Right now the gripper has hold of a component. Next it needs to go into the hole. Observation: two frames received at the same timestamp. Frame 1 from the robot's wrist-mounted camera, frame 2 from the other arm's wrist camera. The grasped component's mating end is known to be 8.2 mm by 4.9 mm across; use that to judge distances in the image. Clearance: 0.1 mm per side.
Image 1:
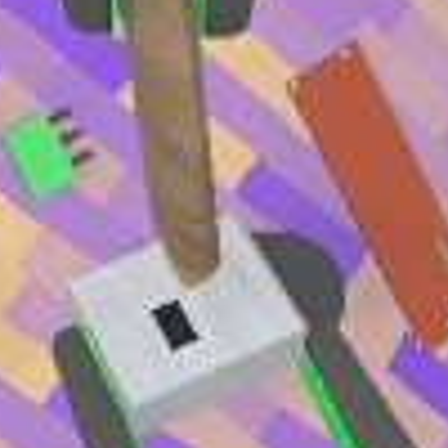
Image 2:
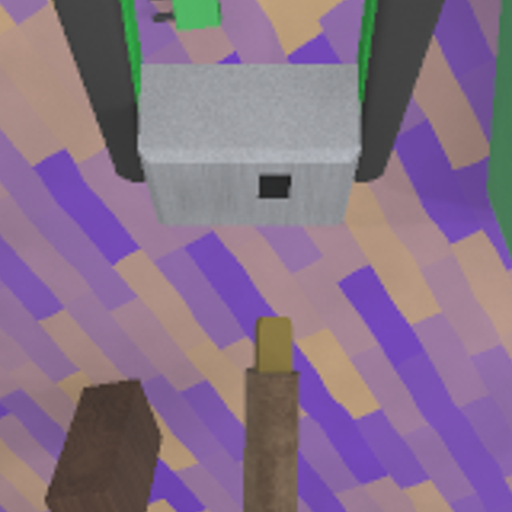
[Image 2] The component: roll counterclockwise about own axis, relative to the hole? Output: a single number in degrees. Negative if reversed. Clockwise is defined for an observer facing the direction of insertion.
-5
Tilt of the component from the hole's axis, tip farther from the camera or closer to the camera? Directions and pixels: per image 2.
Closer
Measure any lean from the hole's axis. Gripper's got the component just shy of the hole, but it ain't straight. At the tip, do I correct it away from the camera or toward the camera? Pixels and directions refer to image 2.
Away
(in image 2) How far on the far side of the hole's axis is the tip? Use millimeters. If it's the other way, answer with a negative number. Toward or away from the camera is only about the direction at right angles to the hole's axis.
-3.0
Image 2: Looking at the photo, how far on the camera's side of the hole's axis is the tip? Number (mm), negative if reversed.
3.0
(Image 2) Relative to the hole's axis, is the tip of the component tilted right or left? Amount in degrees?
Right, 2°
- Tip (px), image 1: (189, 271)
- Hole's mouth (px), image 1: (174, 324)
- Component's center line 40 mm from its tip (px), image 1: (162, 49)
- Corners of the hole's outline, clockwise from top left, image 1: (150, 310), (177, 299), (199, 338), (172, 351)
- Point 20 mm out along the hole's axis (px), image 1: (177, 265)
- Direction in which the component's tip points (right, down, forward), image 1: [0.09, 0.75, 0.66]
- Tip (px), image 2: (273, 316)
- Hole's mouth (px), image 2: (274, 187)
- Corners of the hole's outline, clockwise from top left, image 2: (258, 175), (291, 175), (289, 198), (258, 198)
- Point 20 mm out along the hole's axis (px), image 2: (275, 306)
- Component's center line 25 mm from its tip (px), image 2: (269, 483)
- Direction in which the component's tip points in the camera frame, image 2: [0.02, -1.00, -0.04]
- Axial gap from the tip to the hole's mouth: 22.6 mm
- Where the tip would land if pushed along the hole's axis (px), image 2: (272, 178)
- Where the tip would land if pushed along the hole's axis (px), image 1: (184, 338)
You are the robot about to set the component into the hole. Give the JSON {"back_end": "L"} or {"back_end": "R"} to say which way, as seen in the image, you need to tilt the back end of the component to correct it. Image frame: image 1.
{"back_end": "R"}
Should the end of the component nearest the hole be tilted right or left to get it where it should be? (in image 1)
left
